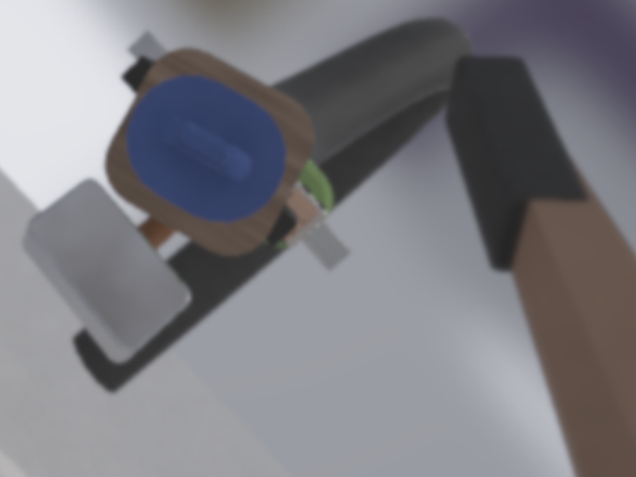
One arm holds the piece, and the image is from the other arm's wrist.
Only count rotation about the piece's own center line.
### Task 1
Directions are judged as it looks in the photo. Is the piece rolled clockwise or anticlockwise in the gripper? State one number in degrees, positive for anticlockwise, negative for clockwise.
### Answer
19
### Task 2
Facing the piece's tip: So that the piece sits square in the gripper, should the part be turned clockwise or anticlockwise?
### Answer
clockwise
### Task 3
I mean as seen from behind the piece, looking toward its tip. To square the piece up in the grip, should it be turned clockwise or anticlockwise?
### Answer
anticlockwise
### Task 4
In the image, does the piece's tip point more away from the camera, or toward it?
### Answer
toward
